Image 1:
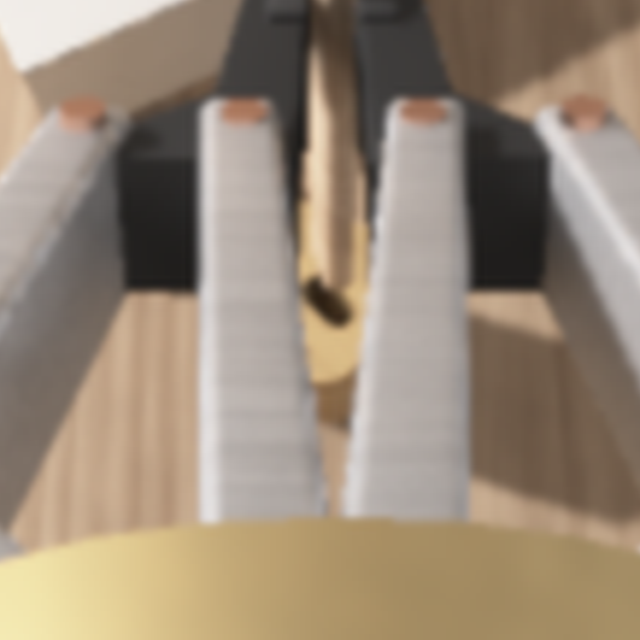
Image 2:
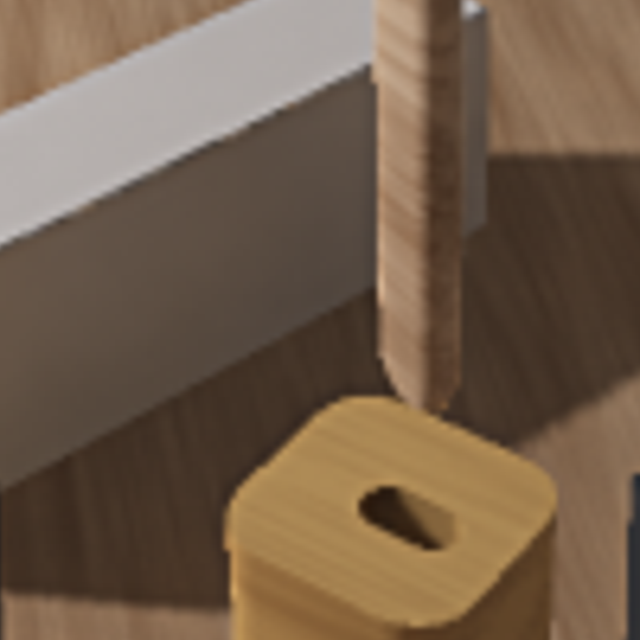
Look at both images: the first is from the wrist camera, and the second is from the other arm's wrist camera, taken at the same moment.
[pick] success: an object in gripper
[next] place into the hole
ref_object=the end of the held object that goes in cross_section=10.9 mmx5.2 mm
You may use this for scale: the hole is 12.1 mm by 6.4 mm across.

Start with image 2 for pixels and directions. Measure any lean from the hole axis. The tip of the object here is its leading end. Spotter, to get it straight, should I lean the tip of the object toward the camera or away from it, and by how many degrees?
Away from the camera, 6°
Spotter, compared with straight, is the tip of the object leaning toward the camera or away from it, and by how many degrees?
Toward the camera, 6°
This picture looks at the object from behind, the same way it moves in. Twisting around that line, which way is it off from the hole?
Clockwise.
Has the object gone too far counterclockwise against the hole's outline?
No
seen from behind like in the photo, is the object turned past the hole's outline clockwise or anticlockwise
clockwise
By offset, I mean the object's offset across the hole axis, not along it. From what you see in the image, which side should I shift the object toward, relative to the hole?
The left
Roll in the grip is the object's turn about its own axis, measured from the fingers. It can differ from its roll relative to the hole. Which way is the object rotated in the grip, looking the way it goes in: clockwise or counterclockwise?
counterclockwise
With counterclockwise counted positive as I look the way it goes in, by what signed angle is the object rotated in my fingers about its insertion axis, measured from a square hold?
20°
